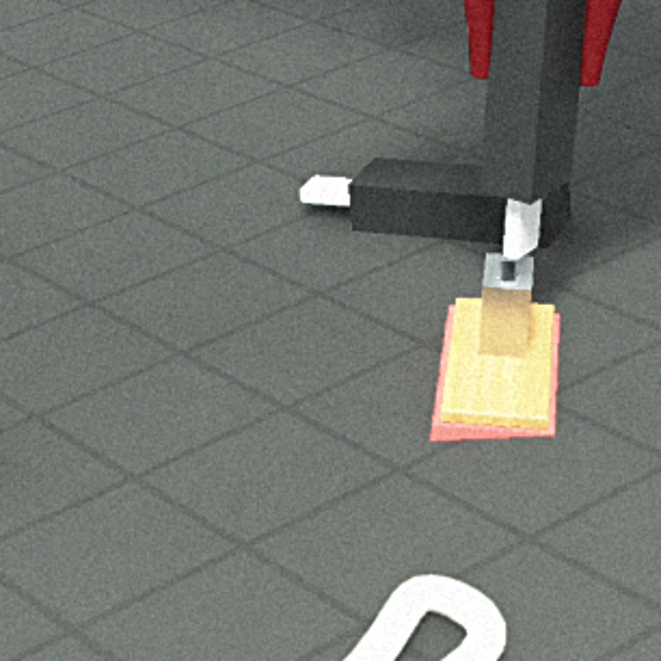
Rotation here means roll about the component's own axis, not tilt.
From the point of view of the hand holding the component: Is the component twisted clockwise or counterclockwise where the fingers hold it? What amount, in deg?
clockwise, 29 deg

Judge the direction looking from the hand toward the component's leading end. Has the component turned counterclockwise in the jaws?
no

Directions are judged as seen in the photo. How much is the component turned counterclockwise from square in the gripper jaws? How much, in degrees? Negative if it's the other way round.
-29
